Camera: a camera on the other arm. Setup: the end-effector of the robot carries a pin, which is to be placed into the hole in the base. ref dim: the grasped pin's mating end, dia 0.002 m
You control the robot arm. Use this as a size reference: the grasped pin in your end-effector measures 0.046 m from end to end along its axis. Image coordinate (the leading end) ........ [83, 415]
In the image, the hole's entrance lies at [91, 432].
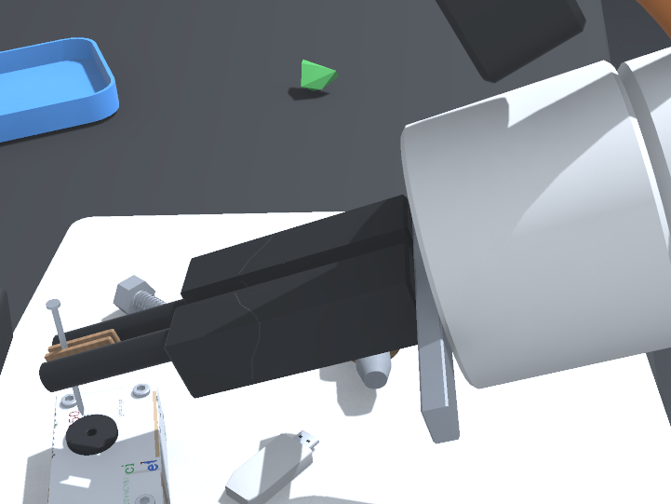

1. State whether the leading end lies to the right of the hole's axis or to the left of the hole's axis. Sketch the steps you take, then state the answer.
Leading end at [83, 415], hole at [91, 432]
Gap along the axis ≈ 8.2 mm
Pushed straight in, it lands at [87, 433]
Its miss has a component of 3.8 px to the left
Scale that way ≈ 2.98 px/mm
Offset = 3.8 / 2.98 = 1.3 mm
Final answer: left

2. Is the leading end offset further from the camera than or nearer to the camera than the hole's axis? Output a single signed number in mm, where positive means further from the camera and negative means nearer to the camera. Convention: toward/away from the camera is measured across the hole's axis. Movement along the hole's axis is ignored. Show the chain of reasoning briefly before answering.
Leading end at [83, 415], hole at [91, 432]
Gap along the axis ≈ 8.2 mm
Pushed straight in, it lands at [87, 433]
Its miss has a component of 0.6 px nearer to the camera
Scale that way ≈ 1.95 px/mm
Offset = 0.6 / 1.95 = 0.3 mm
Final answer: -0.3

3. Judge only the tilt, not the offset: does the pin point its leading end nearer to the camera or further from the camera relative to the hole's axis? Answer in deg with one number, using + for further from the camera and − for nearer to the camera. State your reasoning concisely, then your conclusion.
Leading end at [83, 415]
30 mm back along its center line: [64, 345]
If it were straight, that would be at [64, 345]
The difference has a component of 0.0 px further from the camera
At about 1.86 px/mm, that's 0.0 / 1.86 = 0.0 mm
Its top leans asin(0.0 / 30) = 0° that way
Final answer: 0
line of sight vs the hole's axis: 49 deg
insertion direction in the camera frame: [0.11, 0.80, 0.59]
